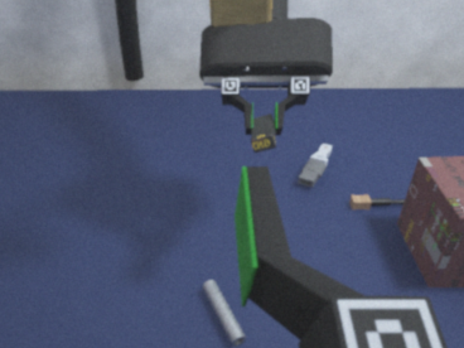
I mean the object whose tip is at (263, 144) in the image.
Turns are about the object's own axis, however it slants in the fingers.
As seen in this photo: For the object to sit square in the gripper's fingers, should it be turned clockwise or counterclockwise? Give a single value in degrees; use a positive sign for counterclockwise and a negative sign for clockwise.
-18
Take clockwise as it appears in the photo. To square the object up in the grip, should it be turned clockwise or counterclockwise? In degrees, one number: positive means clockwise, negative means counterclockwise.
18
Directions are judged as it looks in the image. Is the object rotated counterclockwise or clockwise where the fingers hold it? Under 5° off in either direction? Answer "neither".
counterclockwise
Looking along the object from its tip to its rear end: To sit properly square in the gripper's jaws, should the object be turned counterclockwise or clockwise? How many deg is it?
clockwise, 18°
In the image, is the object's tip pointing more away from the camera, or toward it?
toward
